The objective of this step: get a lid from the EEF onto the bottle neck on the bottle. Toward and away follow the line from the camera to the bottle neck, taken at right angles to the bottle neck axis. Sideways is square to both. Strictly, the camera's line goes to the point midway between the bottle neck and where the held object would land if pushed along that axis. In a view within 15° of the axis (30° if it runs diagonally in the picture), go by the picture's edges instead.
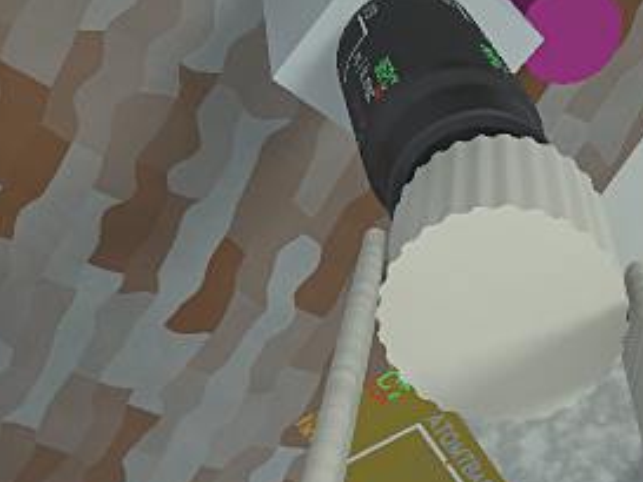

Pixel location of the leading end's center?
[498, 234]
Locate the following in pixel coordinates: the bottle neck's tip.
[475, 193]
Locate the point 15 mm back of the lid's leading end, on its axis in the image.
[499, 278]
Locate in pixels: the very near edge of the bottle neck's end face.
[441, 124]
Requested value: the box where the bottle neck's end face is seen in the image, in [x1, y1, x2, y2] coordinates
[391, 114, 557, 266]
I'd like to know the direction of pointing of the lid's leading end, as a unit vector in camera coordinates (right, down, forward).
[0.10, -0.42, 0.90]
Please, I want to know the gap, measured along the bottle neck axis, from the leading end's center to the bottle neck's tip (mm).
5.0 mm
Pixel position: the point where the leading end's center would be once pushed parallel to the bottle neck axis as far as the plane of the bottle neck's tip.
[490, 218]
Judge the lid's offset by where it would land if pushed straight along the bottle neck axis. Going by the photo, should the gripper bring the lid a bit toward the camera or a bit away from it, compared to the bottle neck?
A bit toward the camera, 5.6 mm.
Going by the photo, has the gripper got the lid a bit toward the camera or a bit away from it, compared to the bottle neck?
A bit away from the camera, 5.6 mm.
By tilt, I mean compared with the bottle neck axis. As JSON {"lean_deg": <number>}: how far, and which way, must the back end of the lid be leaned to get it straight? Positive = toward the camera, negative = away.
{"lean_deg": -9.8}
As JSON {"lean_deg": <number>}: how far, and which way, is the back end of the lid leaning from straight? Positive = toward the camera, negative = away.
{"lean_deg": 9.8}
